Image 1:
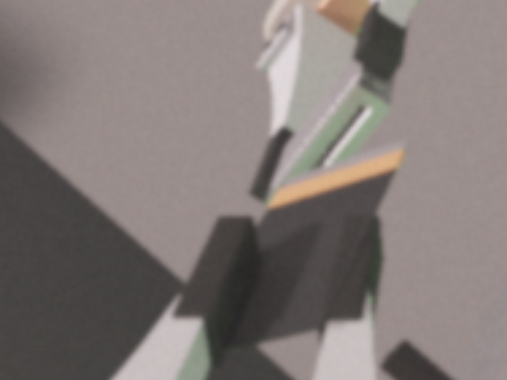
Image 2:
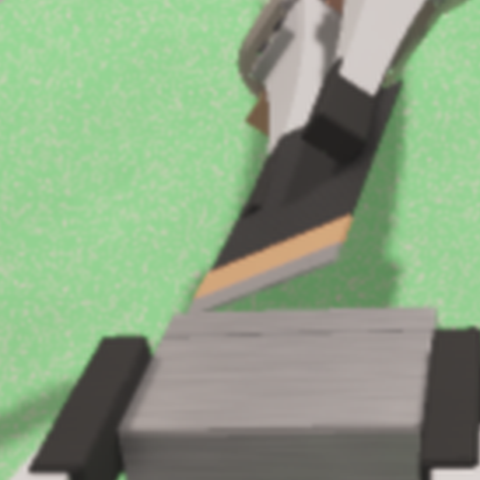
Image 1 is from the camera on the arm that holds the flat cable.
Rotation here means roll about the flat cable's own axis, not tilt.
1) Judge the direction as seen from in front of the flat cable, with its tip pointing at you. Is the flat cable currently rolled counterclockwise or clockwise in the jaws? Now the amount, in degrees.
24° clockwise
